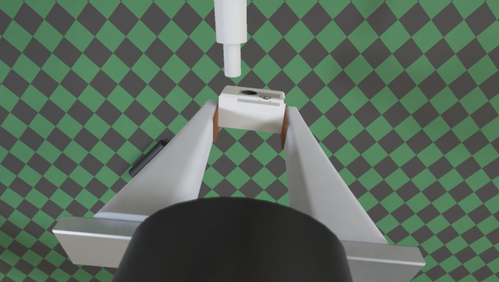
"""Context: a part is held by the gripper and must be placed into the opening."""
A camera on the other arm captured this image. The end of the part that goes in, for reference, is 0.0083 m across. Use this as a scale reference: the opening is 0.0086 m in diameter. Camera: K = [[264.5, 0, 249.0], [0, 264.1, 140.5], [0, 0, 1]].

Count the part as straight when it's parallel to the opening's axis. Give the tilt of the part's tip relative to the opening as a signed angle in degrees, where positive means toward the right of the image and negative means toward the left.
+5°
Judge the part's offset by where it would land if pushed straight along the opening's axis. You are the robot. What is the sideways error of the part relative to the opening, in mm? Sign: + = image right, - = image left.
-9.4 mm
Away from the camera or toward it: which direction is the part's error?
Toward the camera.
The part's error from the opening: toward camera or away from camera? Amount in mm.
Toward camera, 5.4 mm.
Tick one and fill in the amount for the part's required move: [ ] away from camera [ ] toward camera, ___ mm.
Away from camera, 5.4 mm
